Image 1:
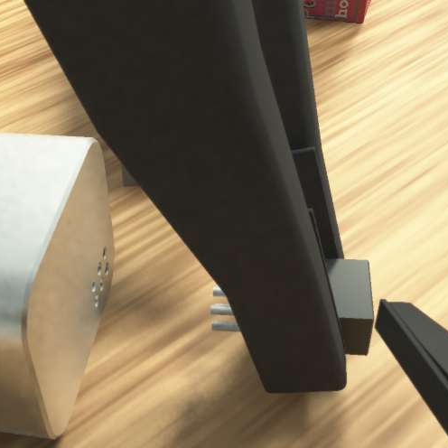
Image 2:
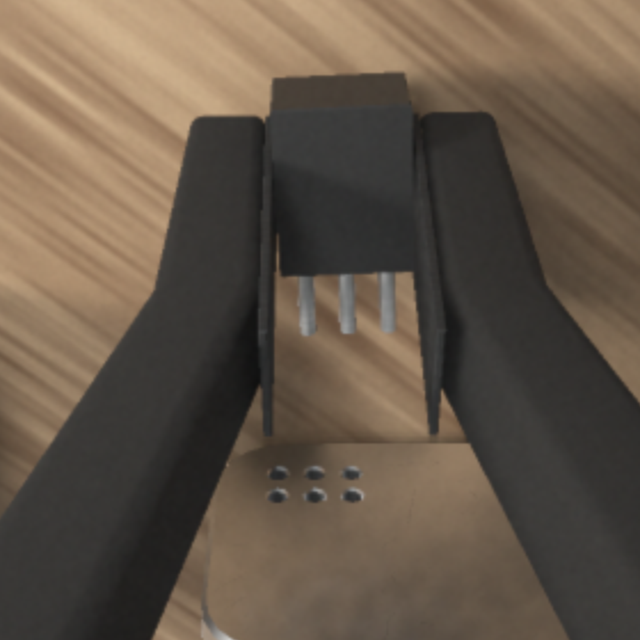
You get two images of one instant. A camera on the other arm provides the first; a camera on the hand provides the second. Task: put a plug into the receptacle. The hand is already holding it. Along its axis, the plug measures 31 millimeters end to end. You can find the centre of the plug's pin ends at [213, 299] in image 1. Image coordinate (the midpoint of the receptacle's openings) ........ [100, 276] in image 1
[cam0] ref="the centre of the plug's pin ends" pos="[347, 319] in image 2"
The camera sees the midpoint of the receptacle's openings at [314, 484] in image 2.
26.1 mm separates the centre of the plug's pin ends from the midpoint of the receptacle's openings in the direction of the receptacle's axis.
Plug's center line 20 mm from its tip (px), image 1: [310, 304]
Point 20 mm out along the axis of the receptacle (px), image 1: [188, 284]
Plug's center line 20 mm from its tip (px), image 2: [342, 178]
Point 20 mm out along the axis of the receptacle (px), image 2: [312, 357]
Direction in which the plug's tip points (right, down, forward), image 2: [0.06, 0.90, 0.44]
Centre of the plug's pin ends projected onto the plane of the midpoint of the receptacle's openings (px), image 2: [347, 487]
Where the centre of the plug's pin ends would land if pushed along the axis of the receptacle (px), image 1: [95, 288]
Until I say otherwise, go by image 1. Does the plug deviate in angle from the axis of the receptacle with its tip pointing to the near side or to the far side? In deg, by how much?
1° to the far side
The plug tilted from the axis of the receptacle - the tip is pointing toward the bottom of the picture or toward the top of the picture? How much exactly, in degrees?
3° down
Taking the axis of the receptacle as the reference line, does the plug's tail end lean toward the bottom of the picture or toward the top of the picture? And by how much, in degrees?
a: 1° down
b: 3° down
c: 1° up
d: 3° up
d
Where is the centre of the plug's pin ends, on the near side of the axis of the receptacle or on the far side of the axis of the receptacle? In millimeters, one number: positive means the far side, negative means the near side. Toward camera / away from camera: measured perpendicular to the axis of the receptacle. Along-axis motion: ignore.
-3.8
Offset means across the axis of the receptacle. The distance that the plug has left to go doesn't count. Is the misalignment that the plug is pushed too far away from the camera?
No
